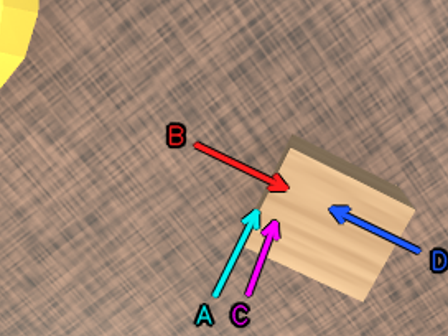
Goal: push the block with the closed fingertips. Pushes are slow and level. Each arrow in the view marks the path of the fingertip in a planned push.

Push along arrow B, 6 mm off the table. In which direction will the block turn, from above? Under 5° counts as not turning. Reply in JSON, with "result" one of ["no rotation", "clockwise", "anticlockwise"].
{"result": "no rotation"}
